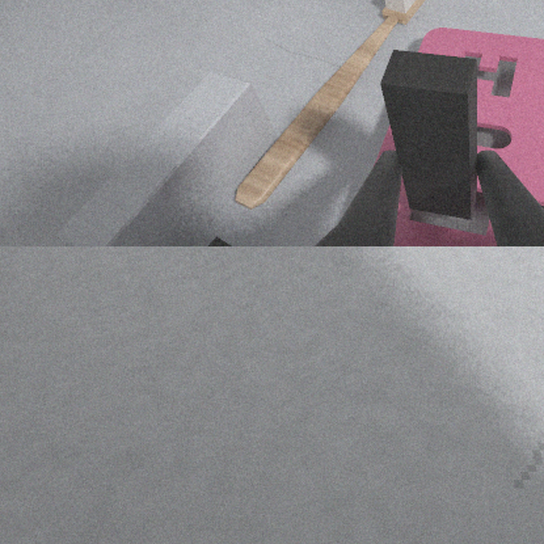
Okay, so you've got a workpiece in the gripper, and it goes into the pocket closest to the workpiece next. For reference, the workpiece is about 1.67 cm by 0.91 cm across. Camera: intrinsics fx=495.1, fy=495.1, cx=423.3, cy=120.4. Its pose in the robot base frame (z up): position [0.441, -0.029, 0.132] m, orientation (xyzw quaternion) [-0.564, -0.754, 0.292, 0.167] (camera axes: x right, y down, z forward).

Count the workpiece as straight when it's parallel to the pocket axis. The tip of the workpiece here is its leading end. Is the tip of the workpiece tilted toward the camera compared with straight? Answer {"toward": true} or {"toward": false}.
{"toward": false}

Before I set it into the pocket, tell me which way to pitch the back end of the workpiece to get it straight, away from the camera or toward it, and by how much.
Away from the camera by 2°

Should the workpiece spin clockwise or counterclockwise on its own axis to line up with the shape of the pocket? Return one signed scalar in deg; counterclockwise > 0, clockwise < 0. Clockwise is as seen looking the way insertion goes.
-1

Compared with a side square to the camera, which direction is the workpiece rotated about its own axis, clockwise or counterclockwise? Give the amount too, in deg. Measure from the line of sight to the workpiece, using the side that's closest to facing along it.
Clockwise, 18°

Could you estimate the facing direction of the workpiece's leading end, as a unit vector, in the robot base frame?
[-0.03, 0.00, -1.00]

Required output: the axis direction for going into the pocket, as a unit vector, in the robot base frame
[0.00, 0.00, -1.00]

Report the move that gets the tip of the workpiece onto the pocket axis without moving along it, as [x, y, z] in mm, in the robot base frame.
[0.0, 2.3, 0.0]

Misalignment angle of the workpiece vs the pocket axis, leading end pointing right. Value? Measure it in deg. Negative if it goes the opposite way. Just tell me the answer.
1

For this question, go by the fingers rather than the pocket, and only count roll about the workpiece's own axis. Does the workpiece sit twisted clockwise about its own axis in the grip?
Yes

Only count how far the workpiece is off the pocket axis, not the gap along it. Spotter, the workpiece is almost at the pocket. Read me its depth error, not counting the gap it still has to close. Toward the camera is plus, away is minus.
-0.8 mm

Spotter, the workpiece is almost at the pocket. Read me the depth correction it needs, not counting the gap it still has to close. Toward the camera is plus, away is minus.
+0.8 mm

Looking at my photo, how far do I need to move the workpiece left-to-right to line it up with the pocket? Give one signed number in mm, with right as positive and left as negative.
+2.2 mm

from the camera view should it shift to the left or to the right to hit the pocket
to the right

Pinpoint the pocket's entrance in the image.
(452, 205)

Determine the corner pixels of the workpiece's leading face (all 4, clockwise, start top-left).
(420, 184), (473, 193), (468, 218), (413, 208)

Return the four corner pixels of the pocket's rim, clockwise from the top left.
(421, 177), (495, 191), (486, 235), (407, 219)

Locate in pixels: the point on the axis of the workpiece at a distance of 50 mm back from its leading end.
(429, 77)

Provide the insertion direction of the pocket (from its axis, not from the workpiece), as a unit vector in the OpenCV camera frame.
[0.08, 0.63, 0.77]

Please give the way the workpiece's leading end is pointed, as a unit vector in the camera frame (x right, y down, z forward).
[0.09, 0.60, 0.79]

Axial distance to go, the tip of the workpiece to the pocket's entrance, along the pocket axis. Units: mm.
1.3 mm

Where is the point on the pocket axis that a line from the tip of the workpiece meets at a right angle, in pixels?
(451, 202)

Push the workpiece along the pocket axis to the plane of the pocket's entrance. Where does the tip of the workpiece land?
(444, 203)
